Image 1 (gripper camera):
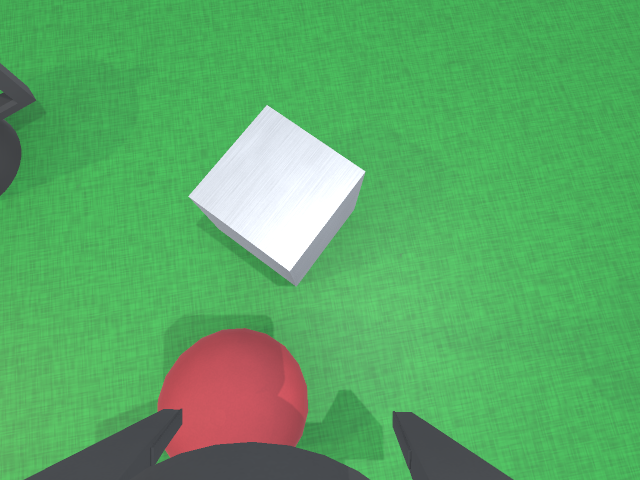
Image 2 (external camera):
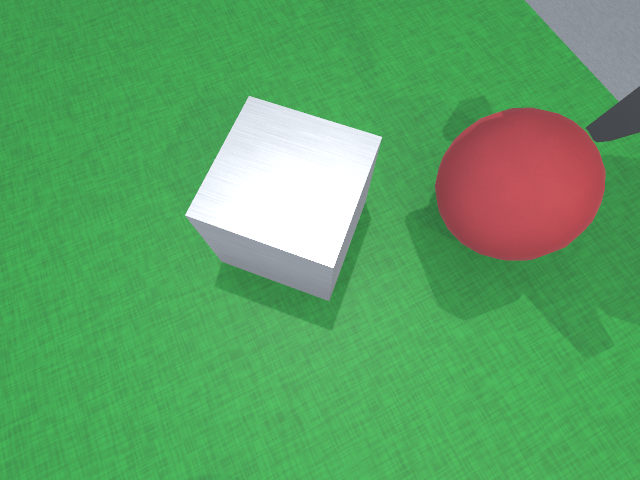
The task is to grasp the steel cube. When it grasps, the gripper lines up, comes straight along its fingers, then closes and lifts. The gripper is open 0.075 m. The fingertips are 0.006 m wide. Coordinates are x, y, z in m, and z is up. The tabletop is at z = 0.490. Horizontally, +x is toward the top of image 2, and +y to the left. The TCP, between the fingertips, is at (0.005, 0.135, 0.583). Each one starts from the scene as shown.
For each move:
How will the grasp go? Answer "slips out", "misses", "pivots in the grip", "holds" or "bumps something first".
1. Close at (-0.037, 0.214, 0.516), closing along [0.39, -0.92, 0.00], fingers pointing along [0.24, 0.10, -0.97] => bumps something first
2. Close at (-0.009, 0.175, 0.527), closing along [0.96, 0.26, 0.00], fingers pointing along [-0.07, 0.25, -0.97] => misses
